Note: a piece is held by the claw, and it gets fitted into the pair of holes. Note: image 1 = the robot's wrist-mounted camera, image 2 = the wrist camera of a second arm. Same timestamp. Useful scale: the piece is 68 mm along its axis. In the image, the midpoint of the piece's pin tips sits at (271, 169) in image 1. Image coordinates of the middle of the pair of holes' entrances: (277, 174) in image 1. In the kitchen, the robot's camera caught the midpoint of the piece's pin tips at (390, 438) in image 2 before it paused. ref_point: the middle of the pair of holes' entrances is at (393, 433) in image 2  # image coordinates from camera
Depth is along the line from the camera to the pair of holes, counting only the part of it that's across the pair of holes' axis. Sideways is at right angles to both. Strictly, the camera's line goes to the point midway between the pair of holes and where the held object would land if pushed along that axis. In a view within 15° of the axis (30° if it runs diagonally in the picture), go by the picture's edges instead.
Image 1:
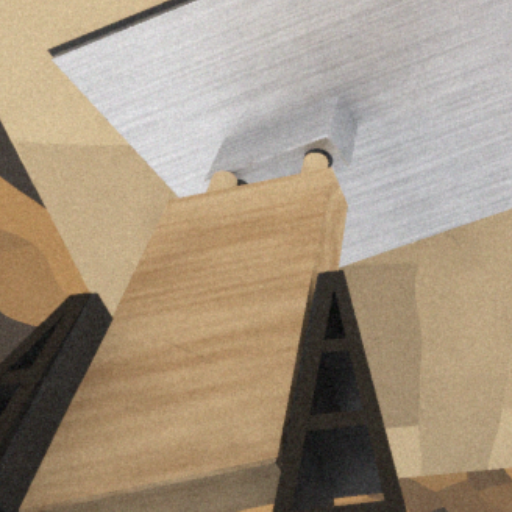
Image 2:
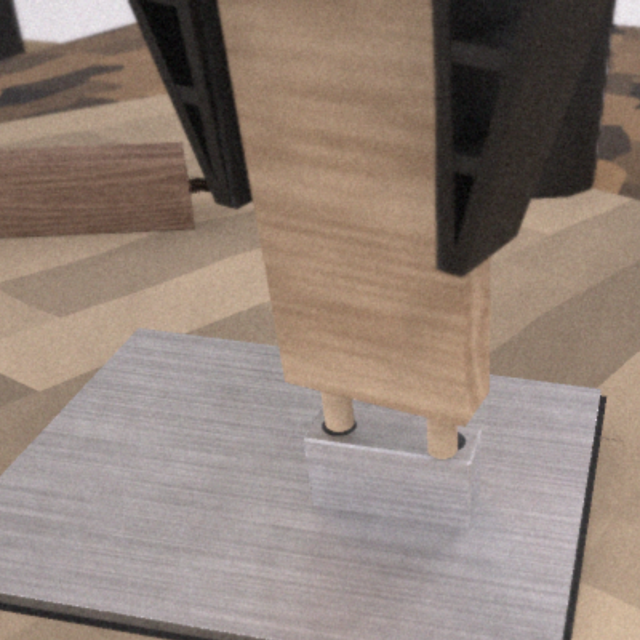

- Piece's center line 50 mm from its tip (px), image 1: (206, 377)
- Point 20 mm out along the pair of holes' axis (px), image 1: (255, 241)
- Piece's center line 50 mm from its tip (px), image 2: (365, 136)
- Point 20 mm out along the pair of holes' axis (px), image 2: (387, 332)
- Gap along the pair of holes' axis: 0.4 mm
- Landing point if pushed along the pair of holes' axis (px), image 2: (390, 440)
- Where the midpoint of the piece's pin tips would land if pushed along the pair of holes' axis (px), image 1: (271, 168)
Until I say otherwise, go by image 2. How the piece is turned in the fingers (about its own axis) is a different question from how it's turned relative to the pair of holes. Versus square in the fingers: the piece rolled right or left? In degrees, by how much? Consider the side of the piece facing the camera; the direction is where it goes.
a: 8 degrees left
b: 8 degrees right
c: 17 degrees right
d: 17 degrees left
b
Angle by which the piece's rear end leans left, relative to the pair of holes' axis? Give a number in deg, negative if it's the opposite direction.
1
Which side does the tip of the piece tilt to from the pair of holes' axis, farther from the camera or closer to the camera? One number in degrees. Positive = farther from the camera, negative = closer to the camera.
-1
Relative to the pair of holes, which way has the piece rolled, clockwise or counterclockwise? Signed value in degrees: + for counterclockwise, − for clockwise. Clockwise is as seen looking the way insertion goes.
-11
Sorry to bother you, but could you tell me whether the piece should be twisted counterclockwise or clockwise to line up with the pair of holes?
Counterclockwise
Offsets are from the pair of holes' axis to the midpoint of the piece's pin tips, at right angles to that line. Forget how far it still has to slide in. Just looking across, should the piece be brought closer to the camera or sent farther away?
farther away
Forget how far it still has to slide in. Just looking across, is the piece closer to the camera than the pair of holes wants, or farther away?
closer
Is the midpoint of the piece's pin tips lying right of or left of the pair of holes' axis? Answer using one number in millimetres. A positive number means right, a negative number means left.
-0.5
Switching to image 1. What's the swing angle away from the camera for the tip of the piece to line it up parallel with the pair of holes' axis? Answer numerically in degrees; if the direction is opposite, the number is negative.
-1
